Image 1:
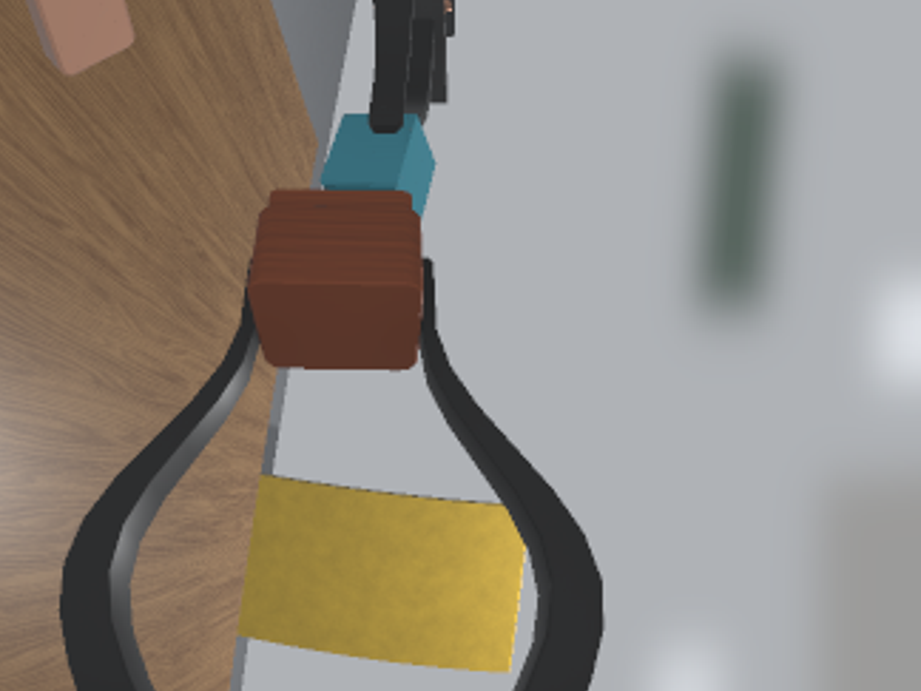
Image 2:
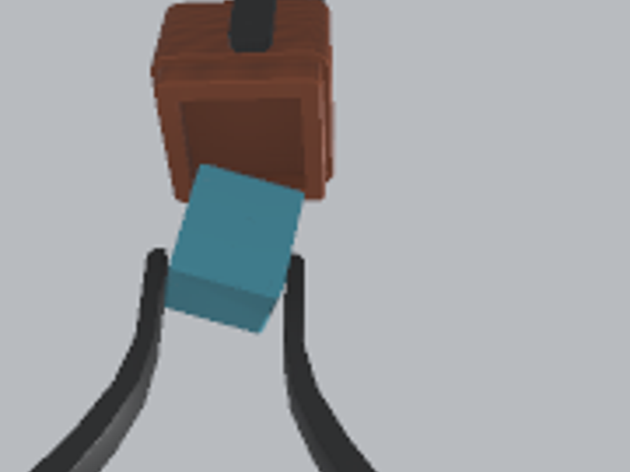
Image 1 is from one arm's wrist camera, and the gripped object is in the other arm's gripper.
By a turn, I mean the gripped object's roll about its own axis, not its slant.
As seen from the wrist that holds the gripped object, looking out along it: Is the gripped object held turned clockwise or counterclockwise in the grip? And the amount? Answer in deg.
clockwise, 10°
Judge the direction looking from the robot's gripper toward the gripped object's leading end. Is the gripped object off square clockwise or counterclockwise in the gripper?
clockwise
